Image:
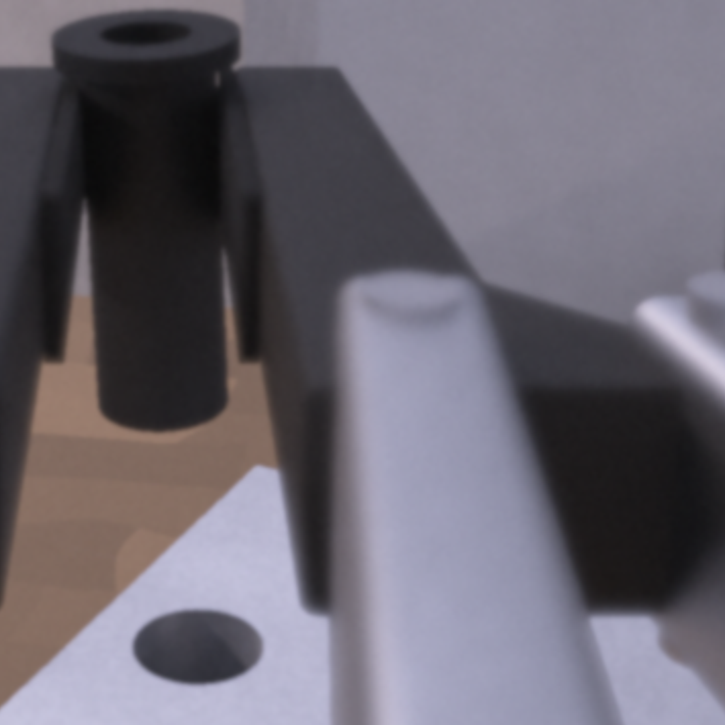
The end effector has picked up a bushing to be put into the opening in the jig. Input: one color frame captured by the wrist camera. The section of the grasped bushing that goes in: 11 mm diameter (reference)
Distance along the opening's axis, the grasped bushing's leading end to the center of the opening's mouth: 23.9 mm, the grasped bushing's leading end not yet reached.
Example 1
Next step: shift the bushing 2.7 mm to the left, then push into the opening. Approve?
No. That move goes the wrong way. Tilt the bushing's back end 2° away from the viewer, pivoting on its tip. Shift the bushing 2.7 mm to the right. Then push it straight in.
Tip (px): (163, 400)
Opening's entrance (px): (198, 645)
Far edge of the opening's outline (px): (196, 609)
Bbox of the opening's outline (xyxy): [132, 609, 263, 684]
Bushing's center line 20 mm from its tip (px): (152, 177)
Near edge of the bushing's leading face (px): (163, 432)
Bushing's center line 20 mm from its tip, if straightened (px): (159, 174)
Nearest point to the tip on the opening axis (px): (194, 397)
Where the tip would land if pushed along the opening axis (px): (167, 648)
